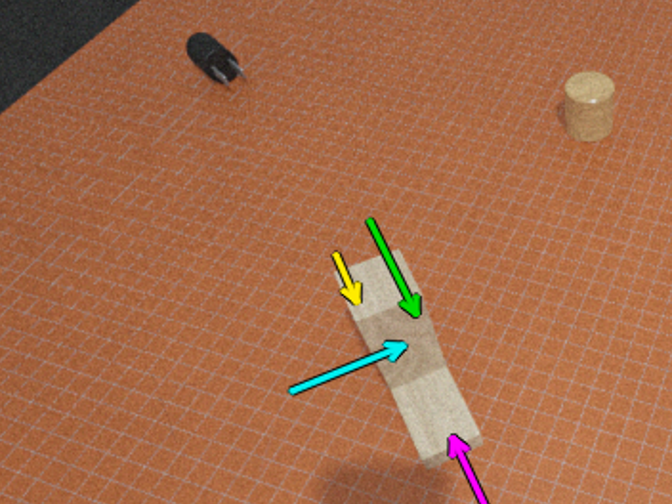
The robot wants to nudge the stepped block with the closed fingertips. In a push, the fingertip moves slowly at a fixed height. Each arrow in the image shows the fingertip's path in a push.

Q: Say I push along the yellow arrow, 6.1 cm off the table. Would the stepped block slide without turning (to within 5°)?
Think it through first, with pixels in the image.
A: The push goes from [335, 254] to [356, 301].
In the image, it goes mostly down.
The center of mass is at [405, 347]. Projected to the push's height, it's at [387, 304].
The push's line passes left of the center of mass.
Pushing down, left of the center of mass, turns it counterclockwise.
Answer: No
